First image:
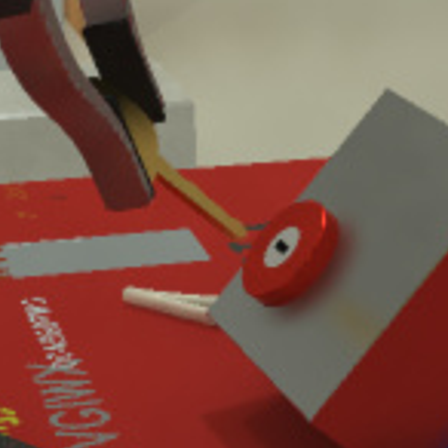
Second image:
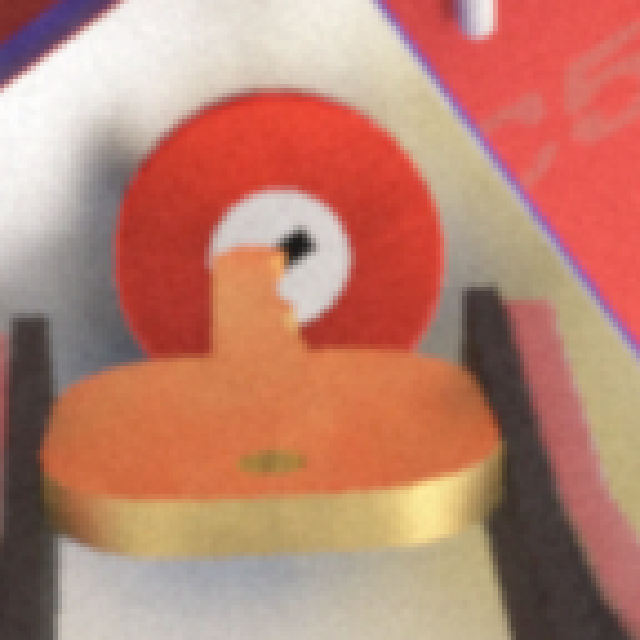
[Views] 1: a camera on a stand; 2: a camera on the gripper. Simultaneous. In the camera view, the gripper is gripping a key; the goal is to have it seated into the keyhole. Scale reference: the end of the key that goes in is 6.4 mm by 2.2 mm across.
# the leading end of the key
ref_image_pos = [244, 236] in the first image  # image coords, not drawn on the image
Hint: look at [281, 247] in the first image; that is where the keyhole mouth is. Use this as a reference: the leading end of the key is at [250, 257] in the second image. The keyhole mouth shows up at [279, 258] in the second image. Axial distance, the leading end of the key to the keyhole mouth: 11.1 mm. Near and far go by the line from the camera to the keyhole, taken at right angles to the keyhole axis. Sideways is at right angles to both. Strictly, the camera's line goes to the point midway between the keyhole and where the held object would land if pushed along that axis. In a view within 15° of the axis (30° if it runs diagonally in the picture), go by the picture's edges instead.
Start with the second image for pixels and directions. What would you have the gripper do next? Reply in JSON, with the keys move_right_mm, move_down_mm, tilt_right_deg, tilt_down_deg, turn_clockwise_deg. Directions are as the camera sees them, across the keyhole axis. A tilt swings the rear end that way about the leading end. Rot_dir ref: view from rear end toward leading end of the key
{"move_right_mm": 3.1, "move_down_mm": 2.4, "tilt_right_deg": 1, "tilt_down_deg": -2, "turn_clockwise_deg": -33}
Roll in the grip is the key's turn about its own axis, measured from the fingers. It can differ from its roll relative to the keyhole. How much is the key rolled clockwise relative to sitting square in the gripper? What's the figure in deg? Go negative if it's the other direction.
0
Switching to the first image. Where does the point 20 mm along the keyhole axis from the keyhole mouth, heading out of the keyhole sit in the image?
[227, 204]
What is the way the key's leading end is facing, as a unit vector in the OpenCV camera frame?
[0.70, 0.53, 0.47]
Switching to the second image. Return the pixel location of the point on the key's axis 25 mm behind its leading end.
[258, 342]
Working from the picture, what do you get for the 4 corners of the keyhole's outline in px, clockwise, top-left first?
[240, 268], [301, 224], [319, 247], [258, 292]
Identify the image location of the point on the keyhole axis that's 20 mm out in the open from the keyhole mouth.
[294, 311]
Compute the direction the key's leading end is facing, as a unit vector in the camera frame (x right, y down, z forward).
[0.02, -0.10, 1.00]
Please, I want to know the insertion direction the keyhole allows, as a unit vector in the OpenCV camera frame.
[0.00, -0.07, 1.00]
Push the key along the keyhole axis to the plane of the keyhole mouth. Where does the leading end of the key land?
[245, 231]
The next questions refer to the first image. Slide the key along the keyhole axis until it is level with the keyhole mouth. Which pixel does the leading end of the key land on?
[273, 259]
